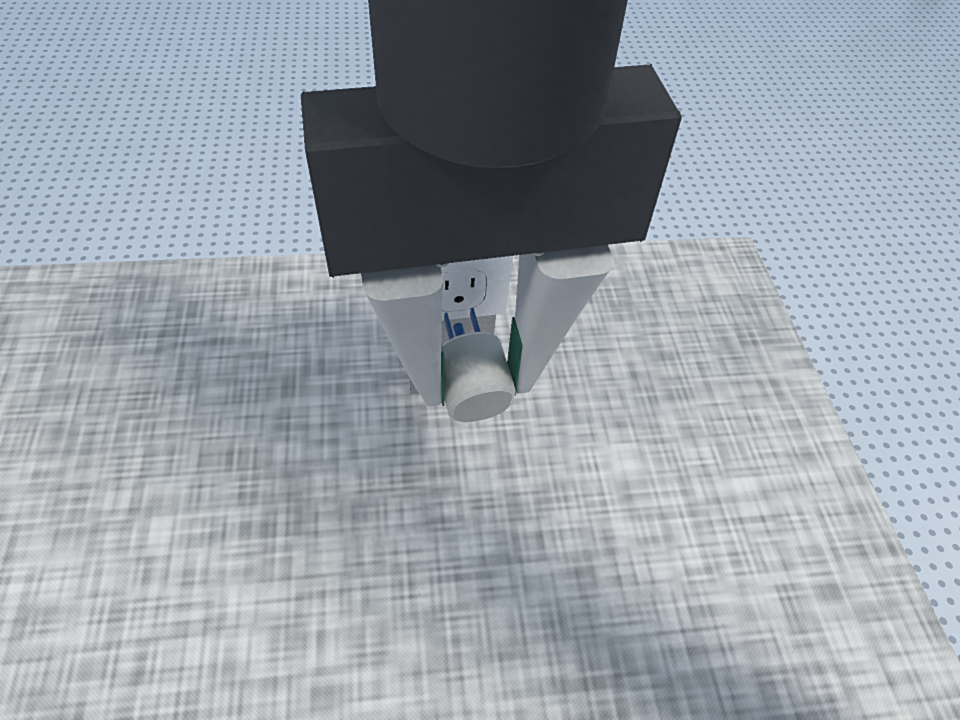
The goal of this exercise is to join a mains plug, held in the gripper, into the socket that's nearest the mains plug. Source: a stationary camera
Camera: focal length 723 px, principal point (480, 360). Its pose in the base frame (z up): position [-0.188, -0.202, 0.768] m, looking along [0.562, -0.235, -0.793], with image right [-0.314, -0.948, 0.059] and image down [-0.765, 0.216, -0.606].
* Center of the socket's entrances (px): (459, 291)
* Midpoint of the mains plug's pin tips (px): (458, 318)
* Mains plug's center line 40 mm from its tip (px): (478, 392)
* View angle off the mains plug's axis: 61 deg
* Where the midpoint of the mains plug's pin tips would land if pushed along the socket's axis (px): (453, 297)
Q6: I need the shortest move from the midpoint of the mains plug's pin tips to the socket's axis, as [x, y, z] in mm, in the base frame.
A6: [-0.4, -3.0, 3.9]
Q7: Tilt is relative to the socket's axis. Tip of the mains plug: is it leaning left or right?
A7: Left.
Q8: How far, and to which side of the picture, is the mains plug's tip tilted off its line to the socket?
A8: 2° to the left
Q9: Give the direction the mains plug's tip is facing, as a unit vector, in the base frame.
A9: [0.98, -0.05, 0.18]
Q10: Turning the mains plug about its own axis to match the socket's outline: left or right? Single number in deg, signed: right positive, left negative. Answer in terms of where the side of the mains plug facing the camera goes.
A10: 2
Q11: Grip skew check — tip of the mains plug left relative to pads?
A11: Yes
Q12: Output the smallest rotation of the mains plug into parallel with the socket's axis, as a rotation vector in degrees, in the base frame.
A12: [1, 10, -4]
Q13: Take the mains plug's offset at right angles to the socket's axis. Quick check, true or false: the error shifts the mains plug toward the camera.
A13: False
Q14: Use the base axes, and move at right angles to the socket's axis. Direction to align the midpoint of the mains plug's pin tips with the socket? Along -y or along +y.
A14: -y
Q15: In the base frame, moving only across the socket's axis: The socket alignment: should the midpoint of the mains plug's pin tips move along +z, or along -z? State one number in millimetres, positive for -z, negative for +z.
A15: -3.9
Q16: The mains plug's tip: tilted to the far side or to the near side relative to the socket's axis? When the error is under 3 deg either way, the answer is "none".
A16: Near side
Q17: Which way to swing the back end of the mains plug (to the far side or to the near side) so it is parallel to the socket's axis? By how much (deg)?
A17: Near side, 11 deg
